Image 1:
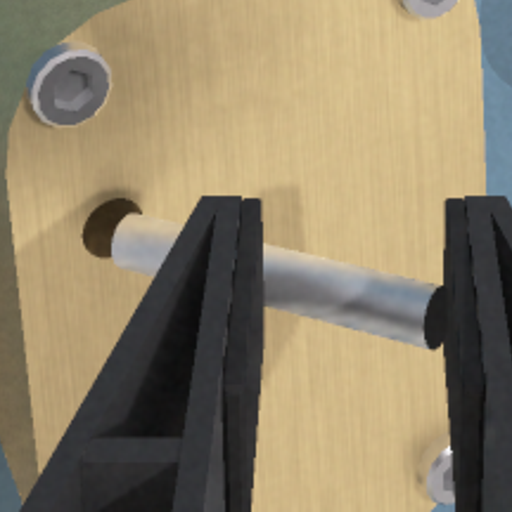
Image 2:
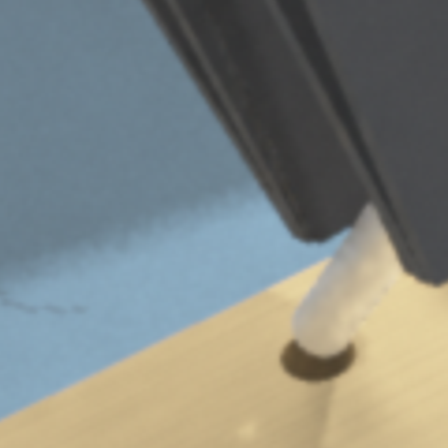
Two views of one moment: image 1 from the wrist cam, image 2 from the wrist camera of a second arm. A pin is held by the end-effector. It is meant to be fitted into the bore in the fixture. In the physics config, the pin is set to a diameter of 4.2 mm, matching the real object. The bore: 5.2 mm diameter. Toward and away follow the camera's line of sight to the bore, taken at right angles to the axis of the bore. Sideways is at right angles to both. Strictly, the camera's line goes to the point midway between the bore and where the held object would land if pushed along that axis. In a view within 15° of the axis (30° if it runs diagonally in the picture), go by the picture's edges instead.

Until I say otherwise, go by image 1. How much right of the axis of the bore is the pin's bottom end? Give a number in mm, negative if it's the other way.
+1

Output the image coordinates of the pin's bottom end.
[128, 240]

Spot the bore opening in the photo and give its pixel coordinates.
[113, 228]

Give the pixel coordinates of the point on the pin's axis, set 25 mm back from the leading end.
[397, 307]

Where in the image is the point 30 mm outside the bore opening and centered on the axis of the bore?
[257, 475]

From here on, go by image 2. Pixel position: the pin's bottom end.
[321, 327]

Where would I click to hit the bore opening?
[318, 355]

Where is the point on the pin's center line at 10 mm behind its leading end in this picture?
[364, 268]

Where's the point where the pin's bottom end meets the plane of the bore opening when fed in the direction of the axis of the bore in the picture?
[326, 357]

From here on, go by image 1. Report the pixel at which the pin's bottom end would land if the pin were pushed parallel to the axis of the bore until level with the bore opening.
[118, 222]

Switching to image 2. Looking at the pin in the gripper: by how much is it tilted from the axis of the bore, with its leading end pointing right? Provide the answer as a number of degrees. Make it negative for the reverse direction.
-19

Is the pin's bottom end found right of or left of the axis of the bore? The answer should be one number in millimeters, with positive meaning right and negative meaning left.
+1

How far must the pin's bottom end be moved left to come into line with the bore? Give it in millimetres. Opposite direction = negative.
+1
